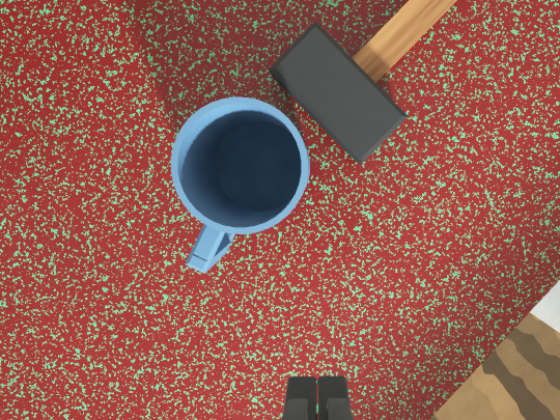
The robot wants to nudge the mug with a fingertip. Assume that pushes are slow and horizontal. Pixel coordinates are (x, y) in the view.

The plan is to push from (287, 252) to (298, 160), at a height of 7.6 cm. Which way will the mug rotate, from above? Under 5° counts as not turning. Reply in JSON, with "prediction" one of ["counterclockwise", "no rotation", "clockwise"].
{"prediction": "counterclockwise"}
